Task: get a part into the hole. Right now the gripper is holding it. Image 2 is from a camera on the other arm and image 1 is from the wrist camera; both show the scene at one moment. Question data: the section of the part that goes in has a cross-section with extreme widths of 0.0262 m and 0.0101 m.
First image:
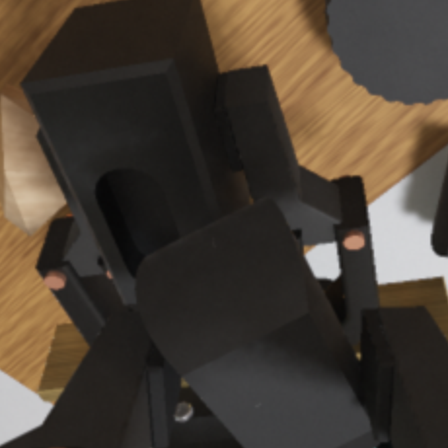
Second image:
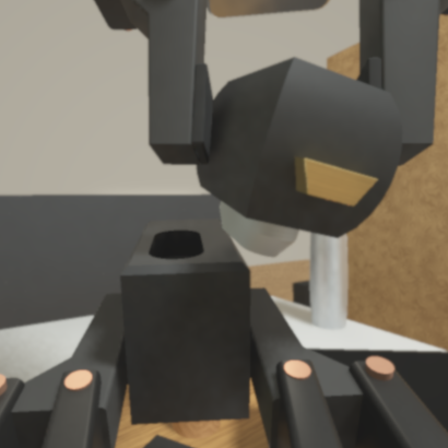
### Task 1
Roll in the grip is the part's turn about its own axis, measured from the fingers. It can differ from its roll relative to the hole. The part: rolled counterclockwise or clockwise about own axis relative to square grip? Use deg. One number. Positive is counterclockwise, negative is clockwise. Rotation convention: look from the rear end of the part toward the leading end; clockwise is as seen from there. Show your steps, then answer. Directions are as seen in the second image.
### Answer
Across its leading end, its midline runs from (231, 237) to (263, 243)
Square in the fingers, that would run from (230, 235) to (264, 245)
So it's rolled about 22° counterclockwise
Answer: 22
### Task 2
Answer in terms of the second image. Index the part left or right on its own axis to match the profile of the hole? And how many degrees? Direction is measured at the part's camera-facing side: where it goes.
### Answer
11° left
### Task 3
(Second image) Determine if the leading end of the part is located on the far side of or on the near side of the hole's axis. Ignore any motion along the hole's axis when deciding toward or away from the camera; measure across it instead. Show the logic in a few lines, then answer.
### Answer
The second image: leading end at (247, 240), hole at (176, 242)
The first image: leading end at (237, 259), hole at (144, 232)
Let g be the gap along the axis, d the offset away from the second image's camera, and s the offset to the right in the second image
s ≈ 15.8 mm
In the second image it looks -0.2 mm out along the axis: 0.97 g + 0.24 d - 0.02 s = -0.2
In the first image it looks 0.6 mm out along the axis: 0.67 g - 0.68 d - 0.31 s = 0.6
Solving: g = 1.7 mm, d = -6.4 mm
Answer: Near side
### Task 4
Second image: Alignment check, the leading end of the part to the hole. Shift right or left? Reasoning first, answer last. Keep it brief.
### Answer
Leading end at (247, 240), hole at (176, 242)
Gap along the axis ≈ 1.7 mm
Pushed straight in, it lands at (247, 248)
Its miss has a component of 70.6 px right
Scale that way ≈ 4.46 px/mm
Offset = 70.6 / 4.46 = 15.8 mm
Answer: Left
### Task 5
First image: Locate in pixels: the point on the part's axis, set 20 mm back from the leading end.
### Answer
(266, 341)
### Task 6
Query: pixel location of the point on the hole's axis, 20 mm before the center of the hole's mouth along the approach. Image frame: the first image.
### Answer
(121, 317)
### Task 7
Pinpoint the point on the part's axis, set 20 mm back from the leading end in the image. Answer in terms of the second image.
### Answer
(276, 147)
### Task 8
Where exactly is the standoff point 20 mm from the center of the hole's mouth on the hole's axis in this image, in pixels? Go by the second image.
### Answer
(173, 155)
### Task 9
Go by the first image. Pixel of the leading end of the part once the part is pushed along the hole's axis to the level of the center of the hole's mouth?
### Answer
(238, 252)
